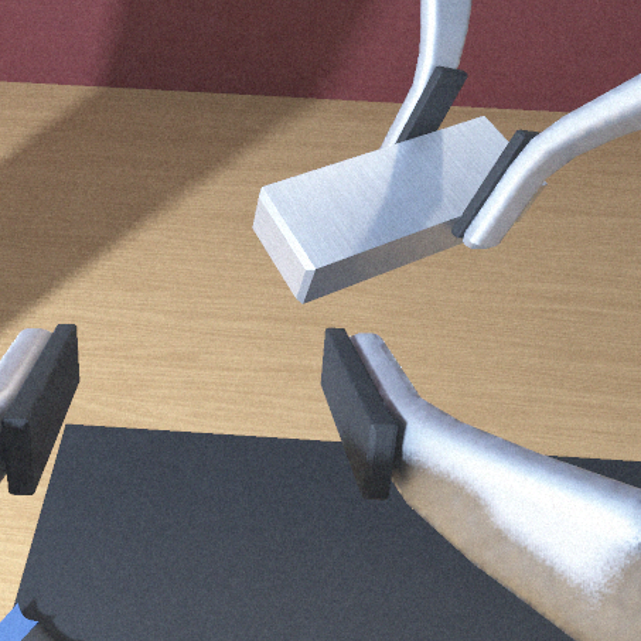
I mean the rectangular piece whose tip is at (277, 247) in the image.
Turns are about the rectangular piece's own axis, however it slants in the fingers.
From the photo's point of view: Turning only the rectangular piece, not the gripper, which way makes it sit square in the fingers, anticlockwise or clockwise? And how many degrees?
Anticlockwise, 12.3 degrees

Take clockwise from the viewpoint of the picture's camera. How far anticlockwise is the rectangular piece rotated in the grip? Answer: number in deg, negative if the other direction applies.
-12.3

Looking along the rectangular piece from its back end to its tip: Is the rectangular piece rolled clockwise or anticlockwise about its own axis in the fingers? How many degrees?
Anticlockwise, 12.3 degrees

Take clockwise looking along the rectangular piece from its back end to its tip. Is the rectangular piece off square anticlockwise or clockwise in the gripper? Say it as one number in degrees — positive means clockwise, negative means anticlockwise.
-12.3
